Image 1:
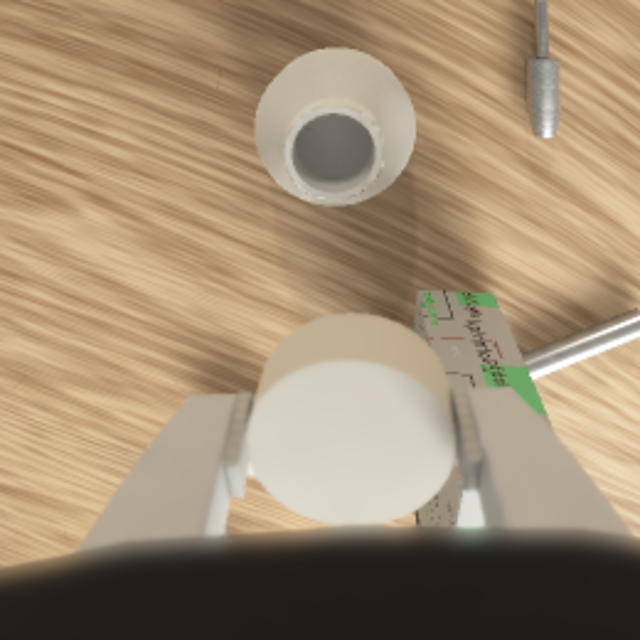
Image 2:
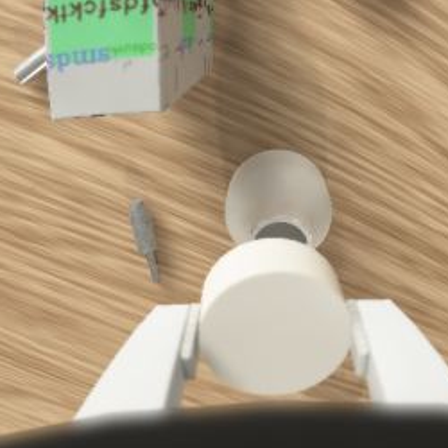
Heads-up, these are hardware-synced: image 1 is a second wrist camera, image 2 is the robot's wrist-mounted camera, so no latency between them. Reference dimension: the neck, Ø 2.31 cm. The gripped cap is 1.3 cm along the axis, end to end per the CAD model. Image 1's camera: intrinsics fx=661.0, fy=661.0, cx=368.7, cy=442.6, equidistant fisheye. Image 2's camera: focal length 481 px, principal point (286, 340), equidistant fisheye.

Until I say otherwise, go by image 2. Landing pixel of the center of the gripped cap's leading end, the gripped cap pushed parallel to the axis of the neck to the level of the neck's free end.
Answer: (269, 188)

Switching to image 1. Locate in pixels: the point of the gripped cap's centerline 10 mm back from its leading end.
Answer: (351, 436)

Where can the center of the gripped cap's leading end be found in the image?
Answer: (354, 396)

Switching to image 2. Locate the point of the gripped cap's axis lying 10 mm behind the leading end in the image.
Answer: (275, 329)

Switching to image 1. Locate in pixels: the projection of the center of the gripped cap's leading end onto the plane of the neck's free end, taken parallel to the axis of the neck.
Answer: (349, 240)

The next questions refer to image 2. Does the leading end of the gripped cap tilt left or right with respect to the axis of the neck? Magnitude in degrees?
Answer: 3.3° left

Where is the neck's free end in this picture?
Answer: (280, 246)

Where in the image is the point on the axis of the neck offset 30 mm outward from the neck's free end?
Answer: (282, 292)

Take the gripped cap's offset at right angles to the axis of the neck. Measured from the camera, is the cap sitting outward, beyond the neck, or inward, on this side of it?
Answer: Inward

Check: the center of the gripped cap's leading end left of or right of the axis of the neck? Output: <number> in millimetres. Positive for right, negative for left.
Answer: -2.8

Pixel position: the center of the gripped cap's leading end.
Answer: (271, 300)

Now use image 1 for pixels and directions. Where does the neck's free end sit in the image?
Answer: (333, 153)

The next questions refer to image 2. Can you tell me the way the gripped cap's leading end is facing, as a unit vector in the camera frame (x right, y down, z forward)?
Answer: [-0.09, -0.61, 0.79]
